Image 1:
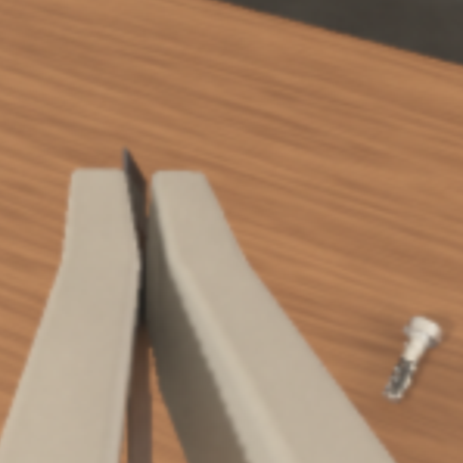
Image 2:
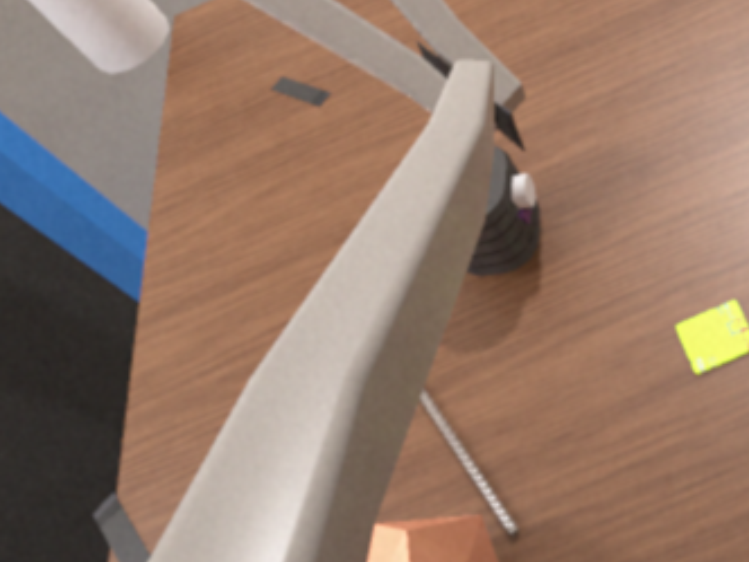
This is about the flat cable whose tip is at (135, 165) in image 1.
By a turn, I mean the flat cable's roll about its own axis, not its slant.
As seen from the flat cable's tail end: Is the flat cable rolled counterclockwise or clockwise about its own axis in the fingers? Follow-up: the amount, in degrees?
counterclockwise, 20 deg

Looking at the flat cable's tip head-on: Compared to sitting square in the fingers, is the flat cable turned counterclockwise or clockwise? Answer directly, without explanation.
clockwise

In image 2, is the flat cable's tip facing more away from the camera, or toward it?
toward
